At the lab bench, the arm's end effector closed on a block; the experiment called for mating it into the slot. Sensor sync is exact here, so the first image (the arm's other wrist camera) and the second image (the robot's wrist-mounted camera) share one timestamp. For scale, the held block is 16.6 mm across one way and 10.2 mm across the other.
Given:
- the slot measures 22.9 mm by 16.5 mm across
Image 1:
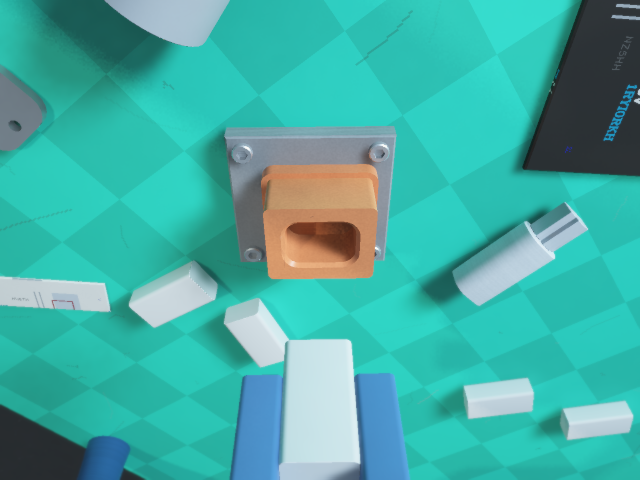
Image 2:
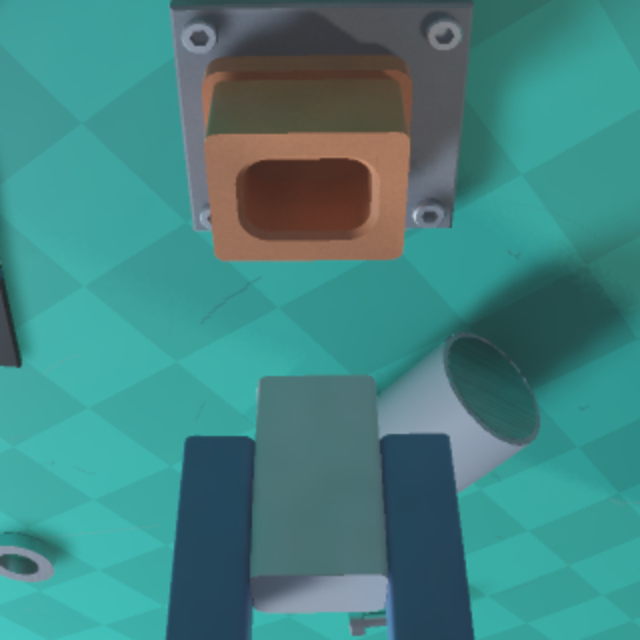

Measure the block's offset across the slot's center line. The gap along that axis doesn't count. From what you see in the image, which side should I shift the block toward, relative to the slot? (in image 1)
The right

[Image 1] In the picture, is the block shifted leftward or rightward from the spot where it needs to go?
It's shifted leftward.

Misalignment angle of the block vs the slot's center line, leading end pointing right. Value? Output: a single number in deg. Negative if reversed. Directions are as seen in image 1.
0.0

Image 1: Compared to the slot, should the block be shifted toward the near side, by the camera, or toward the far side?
Toward the far side, 1.0 mm.
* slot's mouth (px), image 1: (320, 245)
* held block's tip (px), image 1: (318, 352)
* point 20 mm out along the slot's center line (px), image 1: (321, 288)
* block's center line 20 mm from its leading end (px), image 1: (318, 423)
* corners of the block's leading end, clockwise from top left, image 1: (284, 339), (351, 338), (350, 364), (286, 365)
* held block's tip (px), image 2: (316, 397)
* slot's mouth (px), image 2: (307, 200)
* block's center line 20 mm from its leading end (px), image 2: (318, 515)
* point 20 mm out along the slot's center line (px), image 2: (308, 277)
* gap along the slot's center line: 44.4 mm
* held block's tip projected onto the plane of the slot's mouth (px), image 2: (314, 204)
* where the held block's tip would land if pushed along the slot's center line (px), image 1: (316, 243)
